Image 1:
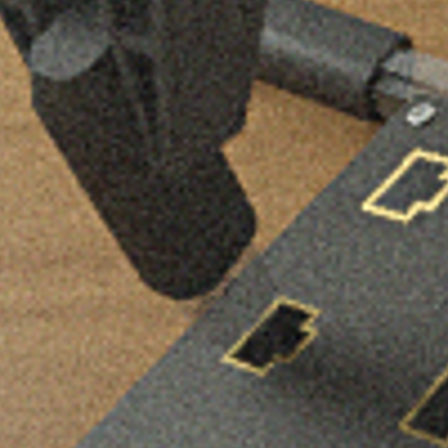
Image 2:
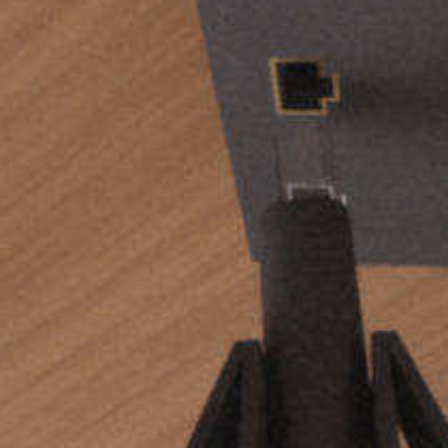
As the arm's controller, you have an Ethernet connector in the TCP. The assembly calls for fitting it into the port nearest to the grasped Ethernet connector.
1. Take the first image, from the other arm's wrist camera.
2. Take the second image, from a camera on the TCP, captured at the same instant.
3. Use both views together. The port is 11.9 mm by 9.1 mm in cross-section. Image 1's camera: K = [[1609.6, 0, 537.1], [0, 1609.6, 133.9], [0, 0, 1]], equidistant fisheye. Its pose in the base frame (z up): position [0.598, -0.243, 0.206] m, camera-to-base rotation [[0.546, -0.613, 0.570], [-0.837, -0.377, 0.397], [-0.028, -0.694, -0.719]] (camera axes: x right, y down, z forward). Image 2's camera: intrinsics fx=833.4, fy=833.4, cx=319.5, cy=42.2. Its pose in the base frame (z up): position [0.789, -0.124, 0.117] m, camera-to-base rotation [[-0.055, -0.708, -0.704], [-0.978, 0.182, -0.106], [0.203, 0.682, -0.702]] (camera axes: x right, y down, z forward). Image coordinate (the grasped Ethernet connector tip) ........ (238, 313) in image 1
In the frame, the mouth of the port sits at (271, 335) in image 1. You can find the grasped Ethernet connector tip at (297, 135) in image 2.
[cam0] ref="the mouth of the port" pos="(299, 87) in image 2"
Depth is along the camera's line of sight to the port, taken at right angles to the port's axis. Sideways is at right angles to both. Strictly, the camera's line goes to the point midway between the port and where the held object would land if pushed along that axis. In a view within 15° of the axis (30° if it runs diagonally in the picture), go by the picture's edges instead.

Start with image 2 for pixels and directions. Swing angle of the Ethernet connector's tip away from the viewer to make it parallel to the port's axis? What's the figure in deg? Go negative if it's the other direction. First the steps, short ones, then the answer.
If it were straight, the Ethernet connector would be seen about 52° from end-on
It's seen about 58° from end-on
Its tail end leans 58 - 52 = 6° away from the viewer, so its tip points toward the viewer
Final answer: +6
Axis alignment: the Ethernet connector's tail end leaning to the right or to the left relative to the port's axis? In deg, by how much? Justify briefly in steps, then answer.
Tip at (297, 135)
30 mm back along its center line: (313, 322)
If it were straight, that would be at (278, 311)
The difference has a component of 35.7 px to the right
At about 7.37 px/mm, that's 35.7 / 7.37 = 4.8 mm
Its tail end leans asin(4.8 / 30) = 9° that way, so its tip points to the left
Final answer: Right, 9 deg
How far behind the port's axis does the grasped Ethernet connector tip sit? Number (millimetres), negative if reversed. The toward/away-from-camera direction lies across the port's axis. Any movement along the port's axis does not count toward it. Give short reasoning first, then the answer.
Image 2: tip at (297, 135), port at (299, 87)
Image 1: tip at (238, 313), port at (271, 335)
Let g be the gap along the axis, d the offset away from image 2's camera, and s the offset to the right in image 2
s ≈ 0.5 mm
In image 2 it looks 7.7 mm out along the axis: 0.75 g + 0.66 d = 7.7
In image 1 it looks 4.8 mm out along the axis: 0.78 g - 0.24 d - 0.58 s = 4.8
Solving: g = 7.5 mm, d = 3.1 mm
Final answer: +3.1
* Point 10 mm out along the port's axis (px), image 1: (246, 285)
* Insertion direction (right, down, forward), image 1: [0.25, 0.77, 0.59]
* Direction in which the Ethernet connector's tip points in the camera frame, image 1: [0.20, 0.65, 0.74]
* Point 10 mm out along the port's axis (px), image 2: (293, 135)
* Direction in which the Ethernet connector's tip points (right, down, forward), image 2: [-0.09, -0.79, 0.61]
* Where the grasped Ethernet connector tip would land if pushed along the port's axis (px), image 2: (300, 100)
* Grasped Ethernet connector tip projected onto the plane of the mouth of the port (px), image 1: (257, 350)
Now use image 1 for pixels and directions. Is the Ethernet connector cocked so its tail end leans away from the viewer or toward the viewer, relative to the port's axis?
Toward
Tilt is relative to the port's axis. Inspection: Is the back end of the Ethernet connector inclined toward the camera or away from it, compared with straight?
The back end is inclined 11° toward the camera.
